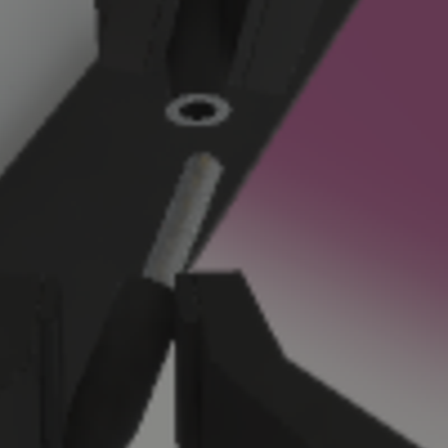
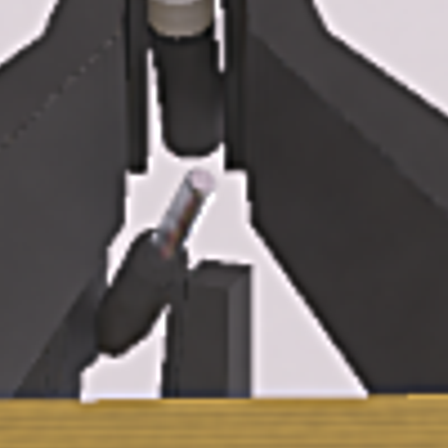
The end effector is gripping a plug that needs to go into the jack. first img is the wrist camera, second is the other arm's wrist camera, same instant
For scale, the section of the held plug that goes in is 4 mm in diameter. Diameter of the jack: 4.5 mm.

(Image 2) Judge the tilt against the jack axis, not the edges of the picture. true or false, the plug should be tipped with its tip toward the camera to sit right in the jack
false
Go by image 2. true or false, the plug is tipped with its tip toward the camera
true
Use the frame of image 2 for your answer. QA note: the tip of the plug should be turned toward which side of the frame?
Left
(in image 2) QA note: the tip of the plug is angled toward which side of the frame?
Right
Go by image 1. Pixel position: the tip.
(206, 160)
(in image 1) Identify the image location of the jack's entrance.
(198, 110)
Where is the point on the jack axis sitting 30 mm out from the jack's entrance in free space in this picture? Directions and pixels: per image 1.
(205, 347)
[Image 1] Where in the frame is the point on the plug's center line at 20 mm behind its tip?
(147, 309)
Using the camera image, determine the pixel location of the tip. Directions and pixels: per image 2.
(202, 180)
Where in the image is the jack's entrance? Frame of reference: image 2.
(193, 132)
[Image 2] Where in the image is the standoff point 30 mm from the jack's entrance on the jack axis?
(208, 279)
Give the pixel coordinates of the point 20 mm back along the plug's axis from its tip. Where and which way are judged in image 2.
(154, 264)
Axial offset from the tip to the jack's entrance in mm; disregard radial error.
7.3 mm
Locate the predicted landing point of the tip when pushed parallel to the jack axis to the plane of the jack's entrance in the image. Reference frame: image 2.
(198, 141)
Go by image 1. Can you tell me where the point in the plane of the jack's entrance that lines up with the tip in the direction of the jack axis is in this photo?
(205, 105)
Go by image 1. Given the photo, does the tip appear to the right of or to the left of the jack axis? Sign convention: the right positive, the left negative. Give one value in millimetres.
0.9
